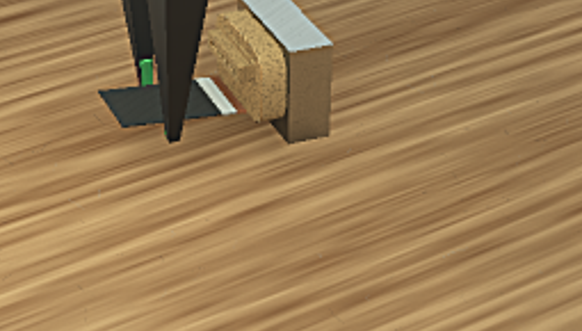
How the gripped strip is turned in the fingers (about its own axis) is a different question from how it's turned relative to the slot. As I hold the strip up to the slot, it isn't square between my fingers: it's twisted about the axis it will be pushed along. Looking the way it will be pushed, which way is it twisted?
Counterclockwise

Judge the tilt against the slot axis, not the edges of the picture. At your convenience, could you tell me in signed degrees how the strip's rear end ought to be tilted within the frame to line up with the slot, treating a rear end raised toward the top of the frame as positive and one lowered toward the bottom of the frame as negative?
-3°

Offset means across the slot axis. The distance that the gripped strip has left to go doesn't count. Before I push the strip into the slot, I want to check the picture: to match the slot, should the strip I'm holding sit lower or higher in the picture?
higher

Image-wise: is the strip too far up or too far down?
Too far down

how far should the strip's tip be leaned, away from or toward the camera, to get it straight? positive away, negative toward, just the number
-5°

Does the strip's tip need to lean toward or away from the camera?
It needs to lean toward the camera.
